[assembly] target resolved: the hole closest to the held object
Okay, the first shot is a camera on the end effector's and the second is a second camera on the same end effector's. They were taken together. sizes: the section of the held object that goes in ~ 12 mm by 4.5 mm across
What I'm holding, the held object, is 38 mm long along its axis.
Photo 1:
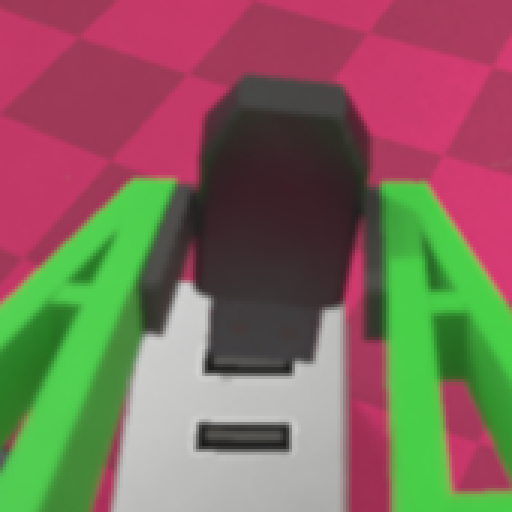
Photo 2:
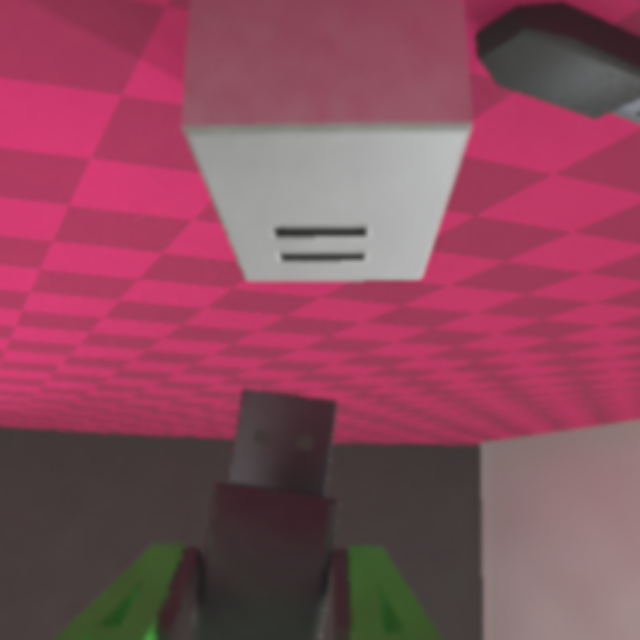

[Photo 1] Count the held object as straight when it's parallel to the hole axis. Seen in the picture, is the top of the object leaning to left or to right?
right
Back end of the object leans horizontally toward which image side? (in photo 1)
Right
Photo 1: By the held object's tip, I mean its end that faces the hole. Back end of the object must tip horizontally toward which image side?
Left
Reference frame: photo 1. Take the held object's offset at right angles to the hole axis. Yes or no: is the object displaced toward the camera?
Yes
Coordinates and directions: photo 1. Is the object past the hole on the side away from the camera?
No
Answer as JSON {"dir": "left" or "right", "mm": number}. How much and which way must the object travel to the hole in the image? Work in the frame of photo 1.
{"dir": "left", "mm": 3.7}
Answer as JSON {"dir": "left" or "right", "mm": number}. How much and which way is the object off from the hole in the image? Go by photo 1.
{"dir": "right", "mm": 3.7}
